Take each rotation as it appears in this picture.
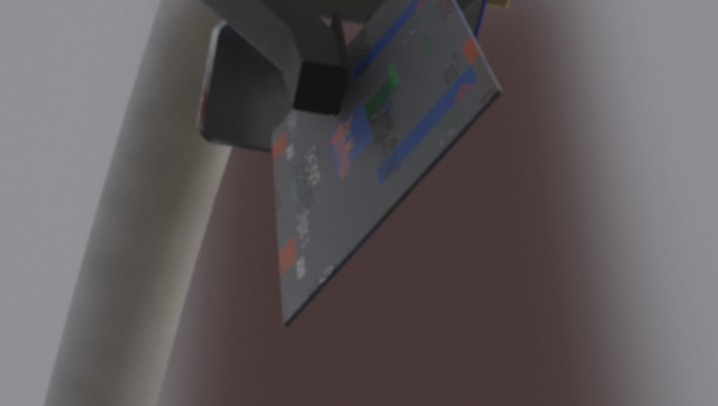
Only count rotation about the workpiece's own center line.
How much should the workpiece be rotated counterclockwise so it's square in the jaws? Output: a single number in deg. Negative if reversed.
28
